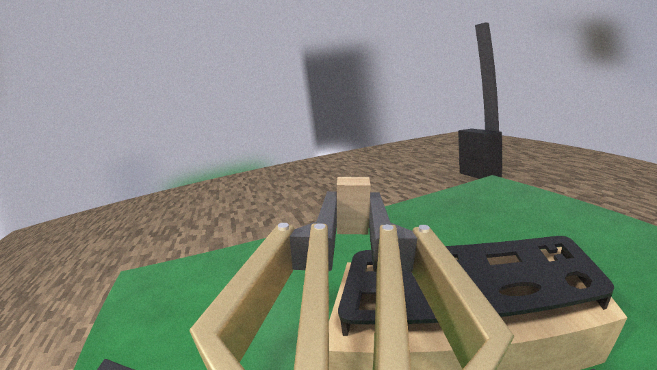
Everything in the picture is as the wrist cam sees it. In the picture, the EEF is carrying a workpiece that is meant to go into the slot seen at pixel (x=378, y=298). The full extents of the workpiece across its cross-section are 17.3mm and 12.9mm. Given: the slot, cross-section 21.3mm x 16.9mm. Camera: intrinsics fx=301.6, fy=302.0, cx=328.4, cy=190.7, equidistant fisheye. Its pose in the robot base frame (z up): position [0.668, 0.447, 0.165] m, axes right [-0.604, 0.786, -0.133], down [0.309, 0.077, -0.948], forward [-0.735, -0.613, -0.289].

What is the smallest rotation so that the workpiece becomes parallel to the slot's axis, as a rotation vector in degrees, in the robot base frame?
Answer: [8, 0, 0]
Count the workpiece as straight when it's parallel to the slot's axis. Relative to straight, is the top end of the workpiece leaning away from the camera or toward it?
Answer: It leans 4 degrees toward the camera.
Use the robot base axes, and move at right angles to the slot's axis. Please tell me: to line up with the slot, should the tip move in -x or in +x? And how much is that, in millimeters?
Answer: +x, 8 mm
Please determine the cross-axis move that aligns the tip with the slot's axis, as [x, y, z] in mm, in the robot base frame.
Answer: [8.2, 18.8, 0.0]
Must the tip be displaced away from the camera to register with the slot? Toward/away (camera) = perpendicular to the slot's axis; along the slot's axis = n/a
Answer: no
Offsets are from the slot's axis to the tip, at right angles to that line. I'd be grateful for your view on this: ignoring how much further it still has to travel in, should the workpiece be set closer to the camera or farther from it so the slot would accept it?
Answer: closer
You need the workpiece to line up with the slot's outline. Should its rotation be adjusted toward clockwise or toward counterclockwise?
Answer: It should be adjusted toward clockwise.
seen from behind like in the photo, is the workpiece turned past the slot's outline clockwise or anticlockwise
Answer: anticlockwise
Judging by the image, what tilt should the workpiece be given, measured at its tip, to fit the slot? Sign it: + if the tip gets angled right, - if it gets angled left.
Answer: 7°
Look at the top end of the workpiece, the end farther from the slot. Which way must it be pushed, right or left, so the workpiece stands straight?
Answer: Left
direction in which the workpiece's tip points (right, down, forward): [0.01, 0.93, 0.37]
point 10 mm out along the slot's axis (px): (377, 284)
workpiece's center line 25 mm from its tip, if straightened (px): (347, 186)
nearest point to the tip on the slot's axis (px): (374, 240)
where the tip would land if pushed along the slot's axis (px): (358, 283)
